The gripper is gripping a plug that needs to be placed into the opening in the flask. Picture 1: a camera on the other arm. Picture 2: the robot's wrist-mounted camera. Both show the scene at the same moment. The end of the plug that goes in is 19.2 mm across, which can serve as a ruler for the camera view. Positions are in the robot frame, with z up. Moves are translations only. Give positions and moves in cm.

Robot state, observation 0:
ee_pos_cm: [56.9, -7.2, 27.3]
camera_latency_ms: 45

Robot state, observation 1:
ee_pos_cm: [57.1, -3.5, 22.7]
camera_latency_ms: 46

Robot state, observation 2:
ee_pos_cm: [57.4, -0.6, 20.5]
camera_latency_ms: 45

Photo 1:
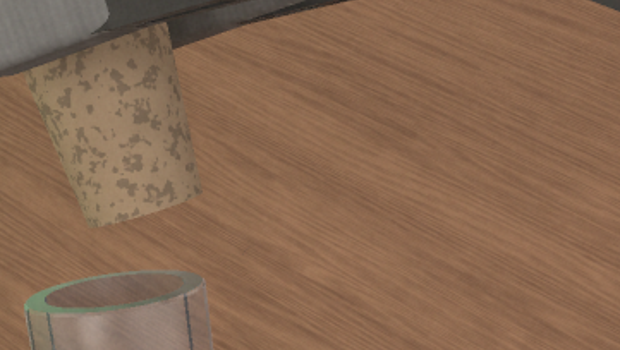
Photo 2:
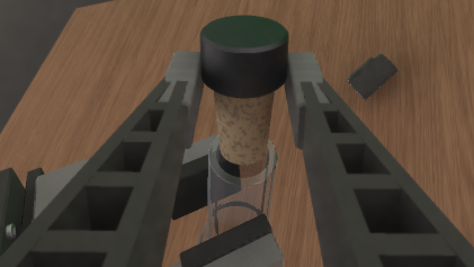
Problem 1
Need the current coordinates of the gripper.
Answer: [57.4, -0.6, 20.5]
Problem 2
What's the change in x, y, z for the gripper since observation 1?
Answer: [0.3, 2.9, -2.2]
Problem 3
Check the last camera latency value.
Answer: 45 ms
